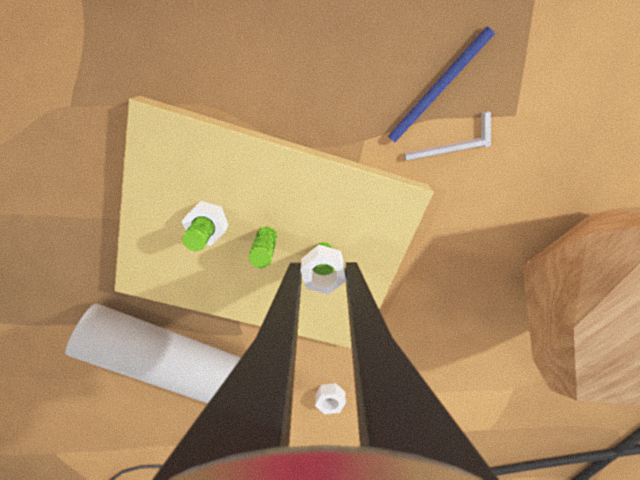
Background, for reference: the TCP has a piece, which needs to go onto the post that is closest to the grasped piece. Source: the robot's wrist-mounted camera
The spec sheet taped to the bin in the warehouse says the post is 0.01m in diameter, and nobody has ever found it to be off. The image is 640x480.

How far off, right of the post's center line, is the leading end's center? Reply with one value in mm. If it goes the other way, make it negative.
0.1
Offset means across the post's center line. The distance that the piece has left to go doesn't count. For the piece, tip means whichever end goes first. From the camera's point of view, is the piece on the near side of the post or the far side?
The near side.
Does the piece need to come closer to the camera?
No.
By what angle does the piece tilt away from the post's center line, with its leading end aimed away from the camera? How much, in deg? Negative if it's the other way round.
0
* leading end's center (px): (323, 264)
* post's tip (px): (323, 275)
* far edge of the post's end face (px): (323, 285)
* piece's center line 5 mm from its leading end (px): (323, 270)
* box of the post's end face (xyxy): [312, 265, 334, 285]
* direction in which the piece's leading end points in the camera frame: [0.01, -0.45, 0.89]
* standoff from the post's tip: 2.8 mm
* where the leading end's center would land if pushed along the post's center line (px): (323, 260)
